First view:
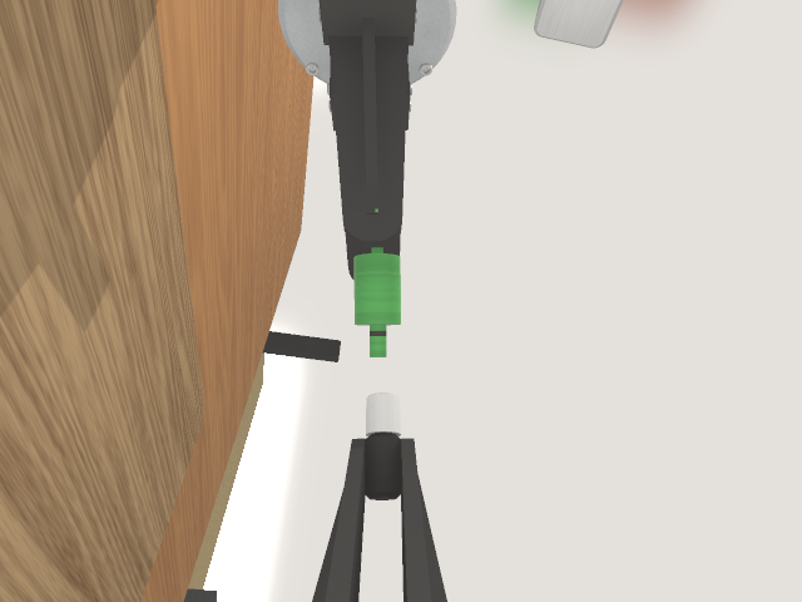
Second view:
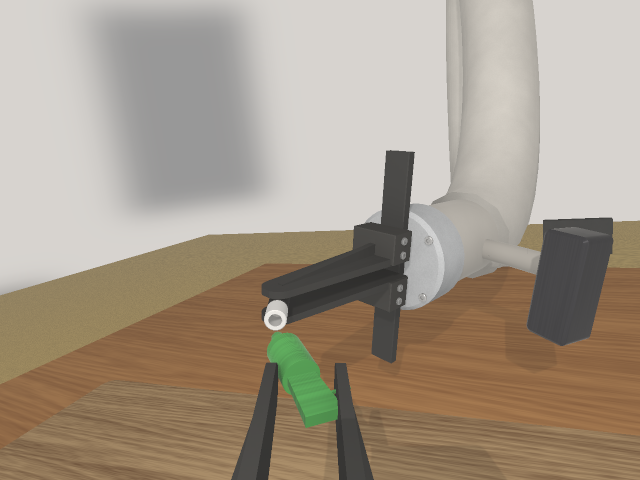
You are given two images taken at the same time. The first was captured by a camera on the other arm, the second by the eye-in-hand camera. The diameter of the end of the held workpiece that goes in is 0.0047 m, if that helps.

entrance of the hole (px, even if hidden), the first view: x=383, y=397
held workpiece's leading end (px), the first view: x=378, y=357
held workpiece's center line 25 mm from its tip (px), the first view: x=377, y=266
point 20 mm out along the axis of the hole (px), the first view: x=384, y=327
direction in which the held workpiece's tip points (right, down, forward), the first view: [0.01, 1.00, -0.08]
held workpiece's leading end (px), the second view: x=277, y=337
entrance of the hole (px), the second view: x=275, y=320
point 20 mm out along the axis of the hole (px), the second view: x=269, y=346
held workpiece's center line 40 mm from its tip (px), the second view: x=316, y=402
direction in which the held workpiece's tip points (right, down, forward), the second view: [-0.38, -0.27, 0.88]
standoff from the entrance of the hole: 11 mm
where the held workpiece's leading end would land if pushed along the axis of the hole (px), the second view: x=279, y=324
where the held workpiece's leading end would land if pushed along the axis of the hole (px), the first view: x=377, y=395
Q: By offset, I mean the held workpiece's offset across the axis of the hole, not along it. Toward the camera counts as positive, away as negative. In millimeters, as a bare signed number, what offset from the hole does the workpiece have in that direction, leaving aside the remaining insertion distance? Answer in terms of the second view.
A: -1
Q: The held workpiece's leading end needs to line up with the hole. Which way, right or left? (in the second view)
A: left
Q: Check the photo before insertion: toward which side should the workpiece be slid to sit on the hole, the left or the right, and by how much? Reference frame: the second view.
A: The left, 2 mm
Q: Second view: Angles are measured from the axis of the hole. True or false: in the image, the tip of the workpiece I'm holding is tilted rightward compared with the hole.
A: False
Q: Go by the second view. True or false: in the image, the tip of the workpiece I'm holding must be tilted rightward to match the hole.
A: True
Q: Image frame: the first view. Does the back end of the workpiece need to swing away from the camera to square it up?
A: Yes
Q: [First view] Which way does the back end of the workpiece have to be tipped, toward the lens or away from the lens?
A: Away from the lens
